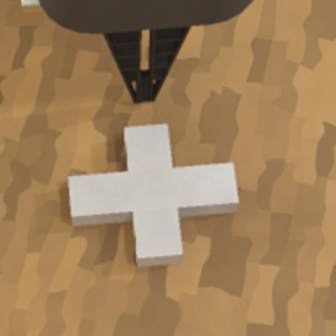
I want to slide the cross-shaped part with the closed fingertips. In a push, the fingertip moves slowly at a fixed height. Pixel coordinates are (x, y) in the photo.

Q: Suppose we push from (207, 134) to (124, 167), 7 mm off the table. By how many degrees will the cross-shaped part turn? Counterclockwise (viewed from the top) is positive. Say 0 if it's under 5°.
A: 38
